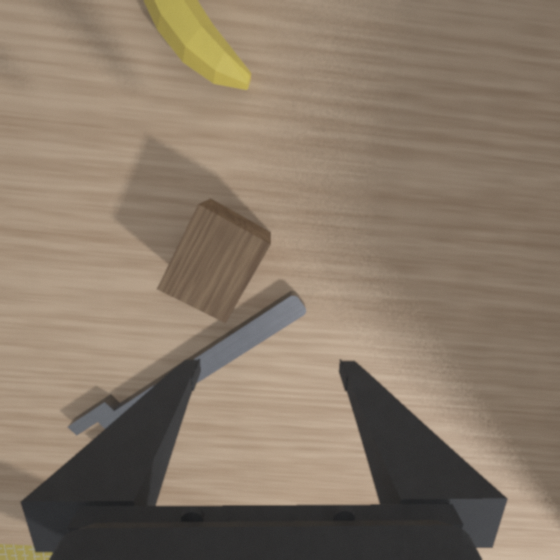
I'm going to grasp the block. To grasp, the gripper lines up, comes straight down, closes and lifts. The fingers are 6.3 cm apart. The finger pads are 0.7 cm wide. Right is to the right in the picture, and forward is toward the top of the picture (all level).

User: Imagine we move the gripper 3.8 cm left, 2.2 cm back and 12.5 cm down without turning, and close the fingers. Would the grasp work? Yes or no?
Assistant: No

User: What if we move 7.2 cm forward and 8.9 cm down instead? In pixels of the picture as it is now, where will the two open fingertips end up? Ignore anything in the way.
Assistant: (220, 188) and (319, 190)

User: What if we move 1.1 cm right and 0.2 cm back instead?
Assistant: (225, 369) and (363, 369)

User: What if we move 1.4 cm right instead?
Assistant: (232, 365) and (370, 365)

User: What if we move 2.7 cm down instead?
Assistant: (211, 336) and (329, 337)
